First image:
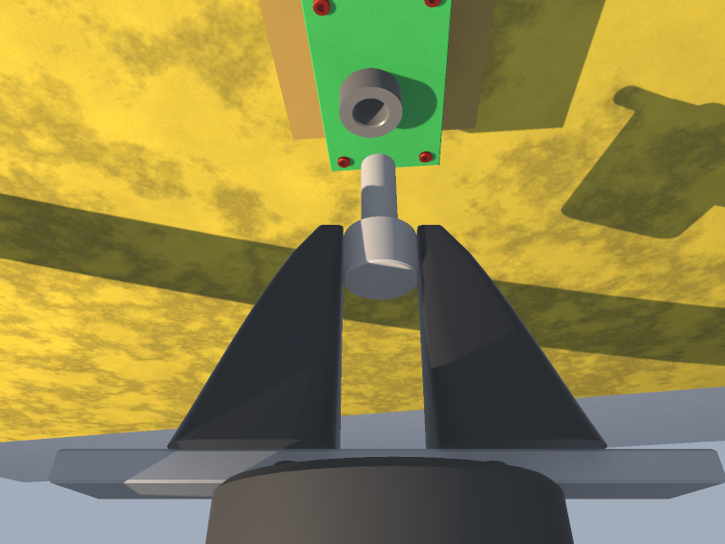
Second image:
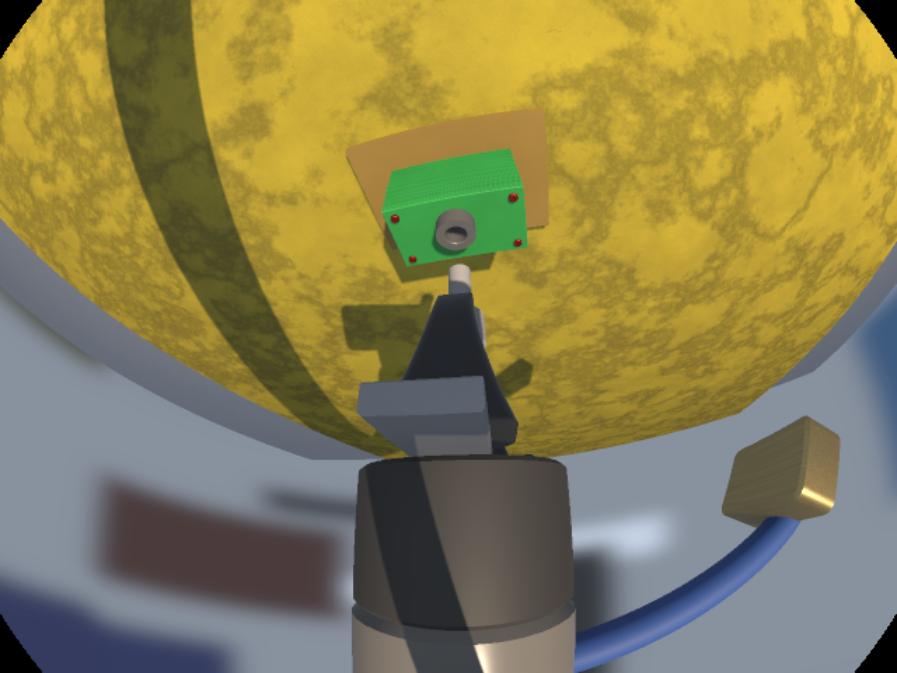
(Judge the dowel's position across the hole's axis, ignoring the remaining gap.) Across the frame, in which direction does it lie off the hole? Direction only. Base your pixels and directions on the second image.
right
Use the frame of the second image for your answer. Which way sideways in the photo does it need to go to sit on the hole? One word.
left
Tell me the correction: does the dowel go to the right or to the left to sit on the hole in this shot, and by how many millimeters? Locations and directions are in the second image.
To the left, 1 millimeter
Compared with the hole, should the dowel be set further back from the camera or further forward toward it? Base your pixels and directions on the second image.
Further forward
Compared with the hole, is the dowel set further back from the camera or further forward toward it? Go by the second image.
Further back
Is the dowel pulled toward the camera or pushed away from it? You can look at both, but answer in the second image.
pushed
